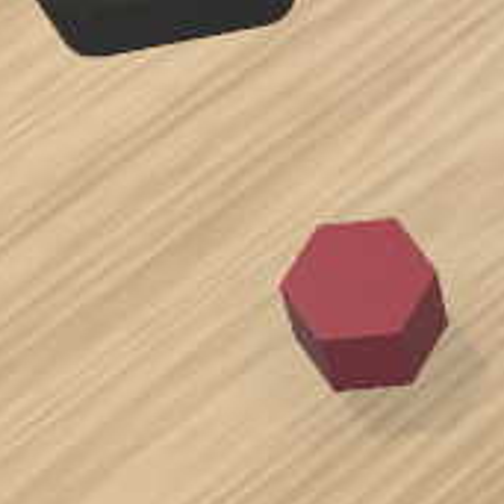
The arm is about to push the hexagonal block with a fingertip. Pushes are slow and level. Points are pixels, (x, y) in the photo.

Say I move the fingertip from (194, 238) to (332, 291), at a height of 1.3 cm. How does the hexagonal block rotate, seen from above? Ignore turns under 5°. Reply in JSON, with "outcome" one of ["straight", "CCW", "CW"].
{"outcome": "straight"}
